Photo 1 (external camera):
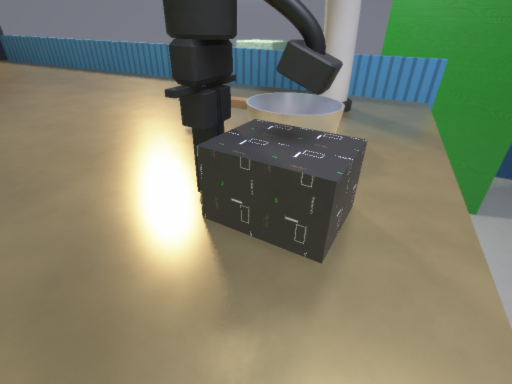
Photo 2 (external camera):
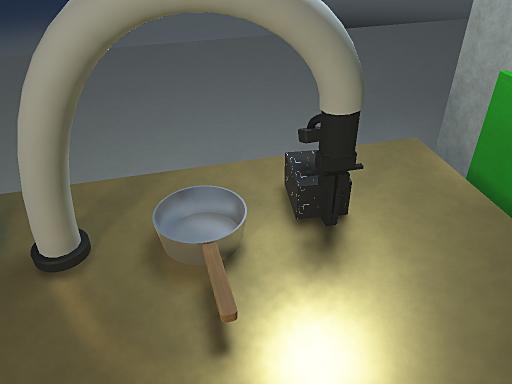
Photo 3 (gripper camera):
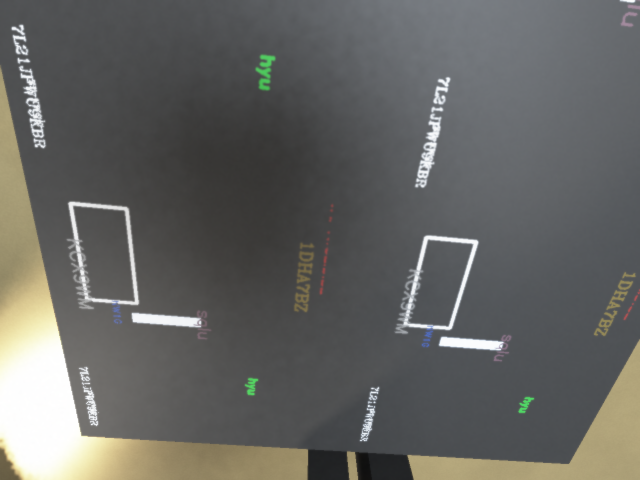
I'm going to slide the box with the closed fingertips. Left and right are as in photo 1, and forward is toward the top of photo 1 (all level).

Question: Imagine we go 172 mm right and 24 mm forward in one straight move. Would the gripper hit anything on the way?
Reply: Yes
